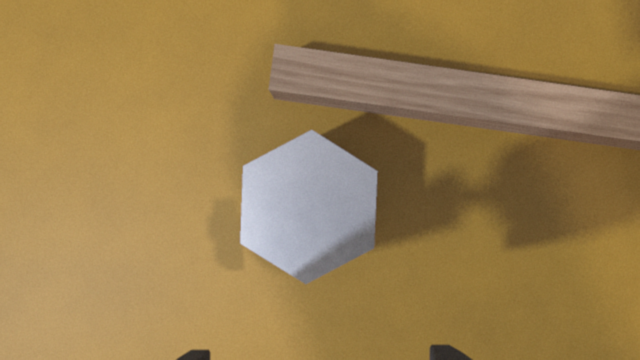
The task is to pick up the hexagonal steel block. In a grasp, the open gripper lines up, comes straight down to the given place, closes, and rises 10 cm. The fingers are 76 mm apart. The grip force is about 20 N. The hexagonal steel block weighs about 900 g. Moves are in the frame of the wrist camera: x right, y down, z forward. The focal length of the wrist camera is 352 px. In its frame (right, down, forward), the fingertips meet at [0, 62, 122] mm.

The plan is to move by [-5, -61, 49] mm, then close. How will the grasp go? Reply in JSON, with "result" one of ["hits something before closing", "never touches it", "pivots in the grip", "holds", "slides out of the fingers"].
{"result": "holds"}

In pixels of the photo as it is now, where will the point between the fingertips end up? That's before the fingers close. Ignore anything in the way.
[310, 182]
